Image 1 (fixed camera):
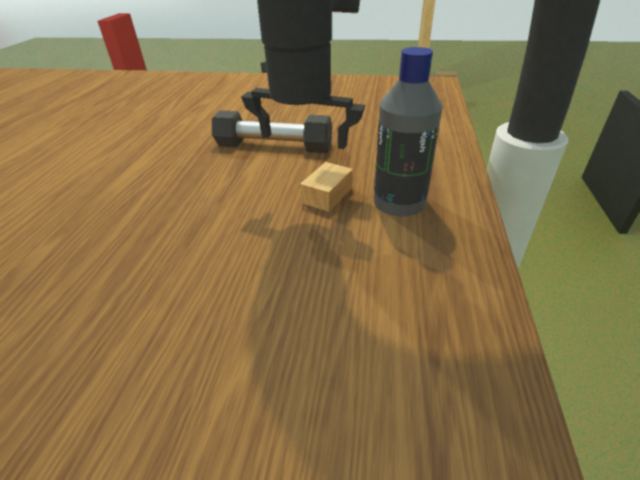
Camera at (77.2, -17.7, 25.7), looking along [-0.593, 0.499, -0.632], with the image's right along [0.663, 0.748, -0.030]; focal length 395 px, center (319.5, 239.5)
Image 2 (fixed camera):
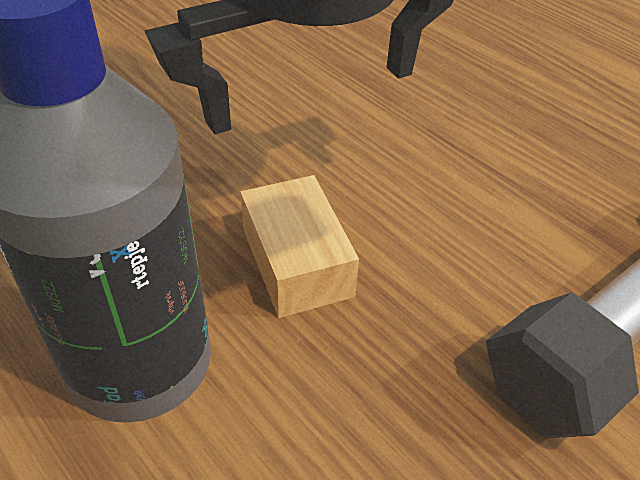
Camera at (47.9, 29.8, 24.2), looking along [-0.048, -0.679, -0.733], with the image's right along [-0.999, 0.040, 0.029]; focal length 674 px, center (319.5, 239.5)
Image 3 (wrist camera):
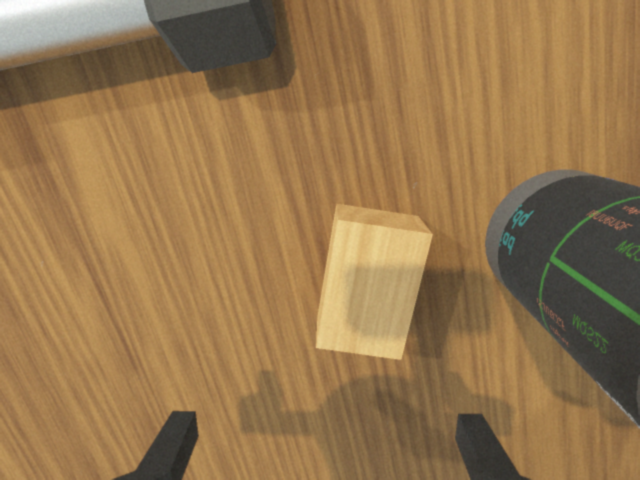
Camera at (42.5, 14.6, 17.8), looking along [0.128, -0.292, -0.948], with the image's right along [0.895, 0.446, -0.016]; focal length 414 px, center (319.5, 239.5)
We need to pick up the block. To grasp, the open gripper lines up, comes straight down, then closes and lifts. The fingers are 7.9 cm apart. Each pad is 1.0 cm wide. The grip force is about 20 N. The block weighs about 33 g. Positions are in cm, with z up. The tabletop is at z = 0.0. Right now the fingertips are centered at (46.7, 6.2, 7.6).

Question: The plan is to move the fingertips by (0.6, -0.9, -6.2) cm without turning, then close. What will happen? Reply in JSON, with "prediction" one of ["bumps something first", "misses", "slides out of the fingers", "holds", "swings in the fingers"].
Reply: {"prediction": "slides out of the fingers"}

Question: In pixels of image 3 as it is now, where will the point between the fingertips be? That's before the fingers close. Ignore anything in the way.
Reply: (330, 343)

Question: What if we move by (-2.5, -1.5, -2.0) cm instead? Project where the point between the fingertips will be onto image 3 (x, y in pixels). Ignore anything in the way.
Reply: (245, 386)

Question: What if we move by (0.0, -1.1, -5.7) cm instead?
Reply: (314, 348)

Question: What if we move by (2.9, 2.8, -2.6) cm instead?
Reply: (435, 344)

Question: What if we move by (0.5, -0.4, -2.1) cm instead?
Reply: (334, 394)
